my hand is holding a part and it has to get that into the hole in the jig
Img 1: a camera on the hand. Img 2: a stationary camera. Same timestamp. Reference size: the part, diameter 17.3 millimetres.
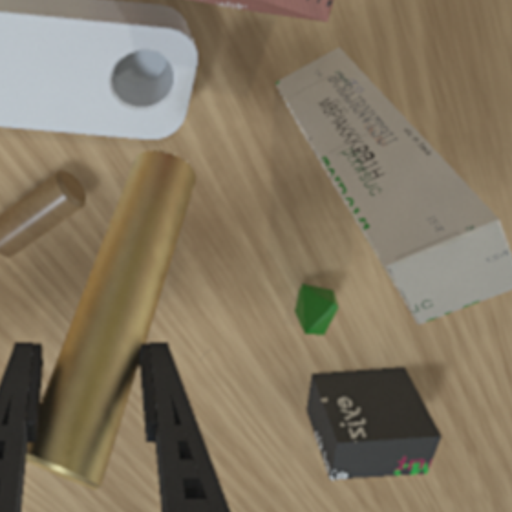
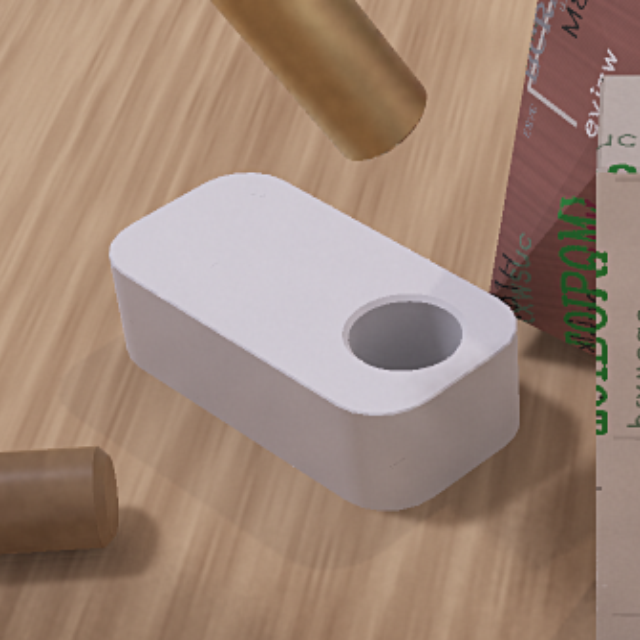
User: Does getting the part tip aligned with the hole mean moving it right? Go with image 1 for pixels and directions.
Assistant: No
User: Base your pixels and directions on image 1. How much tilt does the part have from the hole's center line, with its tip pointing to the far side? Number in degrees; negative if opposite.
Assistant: -19
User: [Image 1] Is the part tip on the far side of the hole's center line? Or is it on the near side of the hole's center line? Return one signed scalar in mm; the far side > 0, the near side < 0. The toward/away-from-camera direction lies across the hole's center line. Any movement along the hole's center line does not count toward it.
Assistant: 4
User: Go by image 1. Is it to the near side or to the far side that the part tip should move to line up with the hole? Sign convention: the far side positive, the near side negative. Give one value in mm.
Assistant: -4
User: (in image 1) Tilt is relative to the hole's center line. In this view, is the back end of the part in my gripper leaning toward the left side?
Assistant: Yes
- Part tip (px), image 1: (165, 168)
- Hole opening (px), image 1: (143, 80)
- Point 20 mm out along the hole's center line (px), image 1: (148, 109)
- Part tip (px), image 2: (385, 123)
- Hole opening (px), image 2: (405, 331)
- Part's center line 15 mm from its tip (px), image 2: (331, 58)
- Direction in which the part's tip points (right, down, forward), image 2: [0.51, 0.54, 0.67]
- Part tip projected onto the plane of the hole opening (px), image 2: (403, 347)
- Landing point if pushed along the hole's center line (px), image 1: (150, 91)
